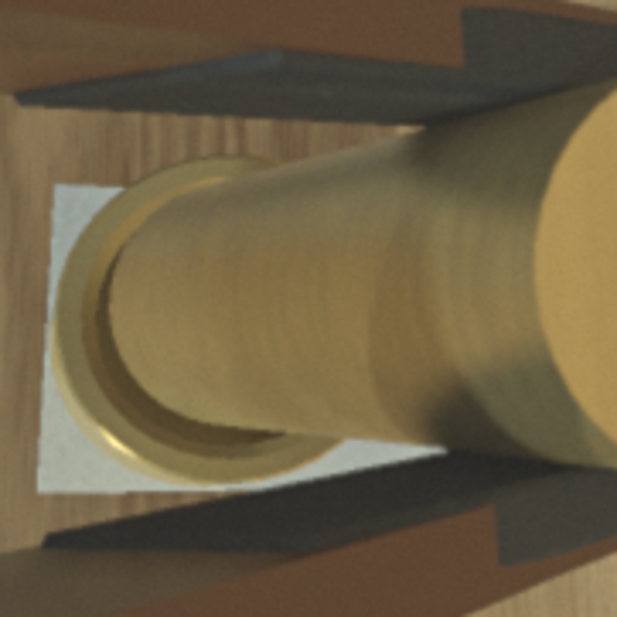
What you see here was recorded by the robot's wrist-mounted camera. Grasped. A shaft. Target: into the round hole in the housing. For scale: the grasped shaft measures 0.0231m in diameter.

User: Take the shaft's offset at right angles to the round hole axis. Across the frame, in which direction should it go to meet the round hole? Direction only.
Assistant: right

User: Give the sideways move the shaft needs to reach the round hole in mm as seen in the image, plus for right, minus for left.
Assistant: +1.1 mm

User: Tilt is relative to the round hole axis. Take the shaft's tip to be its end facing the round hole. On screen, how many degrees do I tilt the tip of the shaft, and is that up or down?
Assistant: 4°, down

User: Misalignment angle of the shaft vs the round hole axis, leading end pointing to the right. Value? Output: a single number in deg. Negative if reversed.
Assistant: -12

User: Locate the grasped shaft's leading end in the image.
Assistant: (239, 302)

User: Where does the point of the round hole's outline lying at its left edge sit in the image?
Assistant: (96, 309)

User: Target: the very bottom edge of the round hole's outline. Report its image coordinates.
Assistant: (228, 445)

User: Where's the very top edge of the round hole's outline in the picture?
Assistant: (245, 190)

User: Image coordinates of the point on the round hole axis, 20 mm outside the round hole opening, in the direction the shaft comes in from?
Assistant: (261, 294)

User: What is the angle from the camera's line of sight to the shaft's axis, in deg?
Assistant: 17 deg

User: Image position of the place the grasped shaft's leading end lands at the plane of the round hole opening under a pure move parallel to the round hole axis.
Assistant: (225, 316)

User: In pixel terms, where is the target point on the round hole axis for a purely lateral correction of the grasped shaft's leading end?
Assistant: (251, 302)

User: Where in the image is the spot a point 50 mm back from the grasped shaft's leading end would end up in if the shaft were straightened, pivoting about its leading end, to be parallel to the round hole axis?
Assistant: (320, 224)
